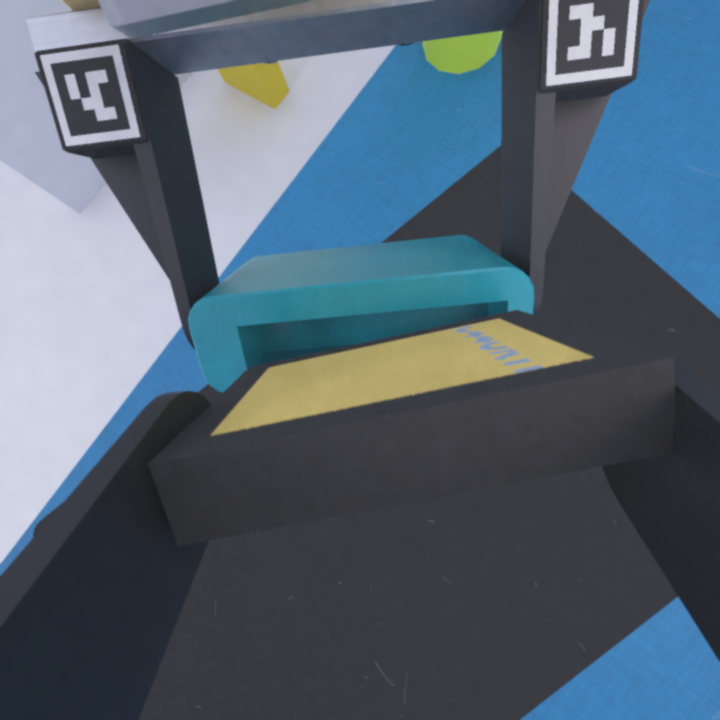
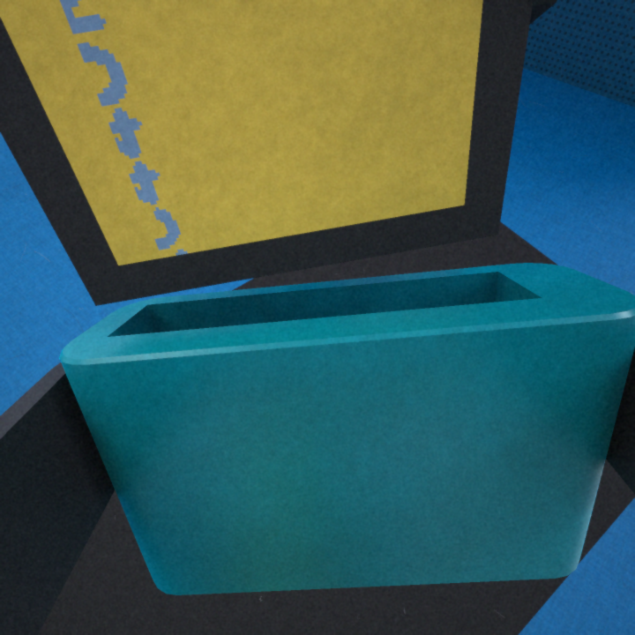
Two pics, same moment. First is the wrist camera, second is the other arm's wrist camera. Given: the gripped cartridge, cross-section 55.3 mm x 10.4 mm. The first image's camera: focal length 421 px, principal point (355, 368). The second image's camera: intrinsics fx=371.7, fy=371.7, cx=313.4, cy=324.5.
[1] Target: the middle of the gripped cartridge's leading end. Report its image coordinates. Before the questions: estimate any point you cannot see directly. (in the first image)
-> (385, 363)

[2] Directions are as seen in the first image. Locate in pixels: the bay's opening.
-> (372, 341)

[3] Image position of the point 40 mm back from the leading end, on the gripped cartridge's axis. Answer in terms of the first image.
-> (406, 445)

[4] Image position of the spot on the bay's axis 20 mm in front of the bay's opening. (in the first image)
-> (374, 384)

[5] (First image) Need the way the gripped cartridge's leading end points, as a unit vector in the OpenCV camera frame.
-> [0.01, -0.24, 0.97]

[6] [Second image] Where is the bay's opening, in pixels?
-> (317, 301)

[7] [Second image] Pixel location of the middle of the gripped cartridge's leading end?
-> (296, 255)

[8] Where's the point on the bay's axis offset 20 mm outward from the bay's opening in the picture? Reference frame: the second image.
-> (301, 153)

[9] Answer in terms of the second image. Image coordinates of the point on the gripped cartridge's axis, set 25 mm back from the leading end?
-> (258, 44)

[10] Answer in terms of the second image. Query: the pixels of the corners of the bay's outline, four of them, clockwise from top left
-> (106, 337), (147, 304), (498, 271), (542, 297)

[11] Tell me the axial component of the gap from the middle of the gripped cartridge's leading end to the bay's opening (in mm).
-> 7 mm

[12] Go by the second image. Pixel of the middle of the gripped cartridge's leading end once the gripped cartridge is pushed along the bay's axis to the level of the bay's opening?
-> (301, 298)

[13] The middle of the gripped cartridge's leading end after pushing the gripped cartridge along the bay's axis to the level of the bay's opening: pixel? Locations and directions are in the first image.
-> (384, 350)

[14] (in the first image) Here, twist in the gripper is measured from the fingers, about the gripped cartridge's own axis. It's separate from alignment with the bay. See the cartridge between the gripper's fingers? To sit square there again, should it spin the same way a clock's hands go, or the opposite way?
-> It should spin the same way as a clock's hands, by 6.4°.

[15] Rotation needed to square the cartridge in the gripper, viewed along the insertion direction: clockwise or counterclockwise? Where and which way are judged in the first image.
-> Clockwise

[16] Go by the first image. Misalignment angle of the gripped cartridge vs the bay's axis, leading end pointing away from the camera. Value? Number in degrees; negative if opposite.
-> 11.3

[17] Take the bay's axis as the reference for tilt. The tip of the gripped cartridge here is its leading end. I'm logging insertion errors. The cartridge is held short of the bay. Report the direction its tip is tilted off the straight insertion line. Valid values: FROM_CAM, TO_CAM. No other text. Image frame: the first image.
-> FROM_CAM

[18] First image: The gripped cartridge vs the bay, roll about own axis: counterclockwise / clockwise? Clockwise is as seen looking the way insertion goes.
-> counterclockwise

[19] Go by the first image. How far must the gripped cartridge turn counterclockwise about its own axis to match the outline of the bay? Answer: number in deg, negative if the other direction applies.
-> -6.5

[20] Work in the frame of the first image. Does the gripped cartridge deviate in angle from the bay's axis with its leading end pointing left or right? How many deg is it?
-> left, 1.6 degrees

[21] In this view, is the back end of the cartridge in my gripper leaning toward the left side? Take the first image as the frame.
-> No

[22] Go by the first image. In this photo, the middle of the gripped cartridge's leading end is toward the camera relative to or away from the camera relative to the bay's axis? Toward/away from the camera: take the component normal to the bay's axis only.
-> away

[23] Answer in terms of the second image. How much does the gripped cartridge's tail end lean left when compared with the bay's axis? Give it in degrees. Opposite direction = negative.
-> 2.5
